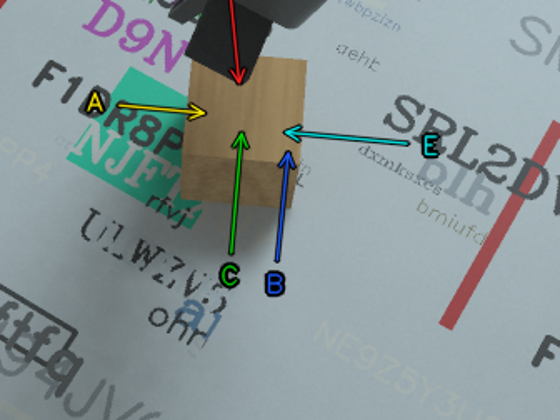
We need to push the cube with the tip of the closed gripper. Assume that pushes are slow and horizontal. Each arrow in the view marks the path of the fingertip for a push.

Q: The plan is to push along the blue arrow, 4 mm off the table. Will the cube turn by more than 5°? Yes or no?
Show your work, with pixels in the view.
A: The push goes from [277, 260] to [288, 153].
In the view, it goes mostly up.
The center of mass is at [242, 130]. Projected to the push's height, it's at [240, 148].
The push's line passes right of the center of mass.
Pushing up, right of the center of mass, turns it counterclockwise.
Answer: Yes
